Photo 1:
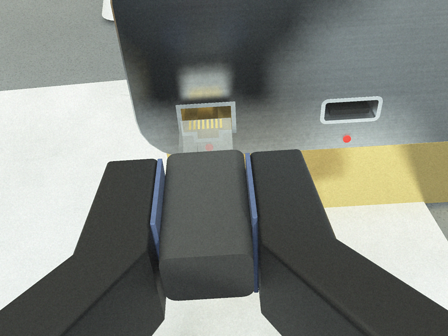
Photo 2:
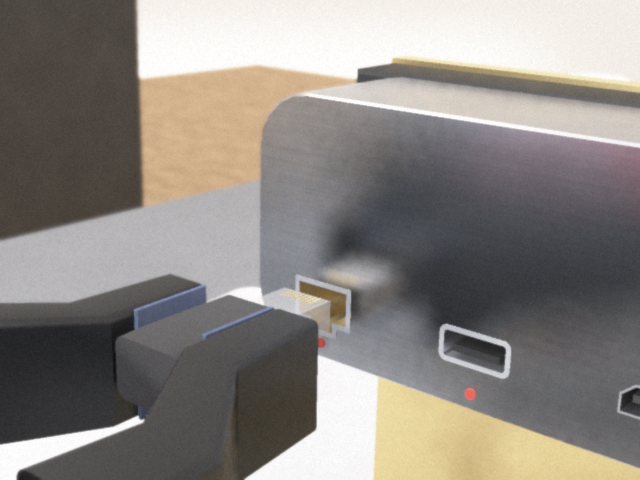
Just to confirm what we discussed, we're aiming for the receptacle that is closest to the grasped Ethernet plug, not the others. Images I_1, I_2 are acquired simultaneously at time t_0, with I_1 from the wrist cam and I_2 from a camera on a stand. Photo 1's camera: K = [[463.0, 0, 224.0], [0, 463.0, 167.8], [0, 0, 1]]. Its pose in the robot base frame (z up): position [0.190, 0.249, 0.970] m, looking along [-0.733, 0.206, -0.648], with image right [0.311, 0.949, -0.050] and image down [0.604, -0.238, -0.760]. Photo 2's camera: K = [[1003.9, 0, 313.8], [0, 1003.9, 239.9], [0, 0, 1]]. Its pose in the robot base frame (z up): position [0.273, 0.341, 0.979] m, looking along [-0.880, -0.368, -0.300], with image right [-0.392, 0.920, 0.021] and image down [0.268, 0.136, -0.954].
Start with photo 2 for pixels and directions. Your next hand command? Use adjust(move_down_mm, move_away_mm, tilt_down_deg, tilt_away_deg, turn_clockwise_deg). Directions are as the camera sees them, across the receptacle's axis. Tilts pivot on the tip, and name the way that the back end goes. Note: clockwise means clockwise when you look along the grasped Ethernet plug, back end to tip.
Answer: adjust(0.0, -0.1, 0, 0, 0)
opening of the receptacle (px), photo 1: (206, 119)
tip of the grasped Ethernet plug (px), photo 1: (206, 130)
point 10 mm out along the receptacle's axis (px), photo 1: (207, 144)
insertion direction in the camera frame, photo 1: [-0.03, -0.65, 0.76]
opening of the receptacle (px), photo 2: (322, 303)
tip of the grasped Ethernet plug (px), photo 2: (307, 309)
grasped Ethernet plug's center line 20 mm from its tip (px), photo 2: (237, 339)
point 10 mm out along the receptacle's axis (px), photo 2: (289, 317)
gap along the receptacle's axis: 4.6 mm
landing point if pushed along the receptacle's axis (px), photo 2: (322, 303)
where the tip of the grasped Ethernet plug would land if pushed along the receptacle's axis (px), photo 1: (206, 119)
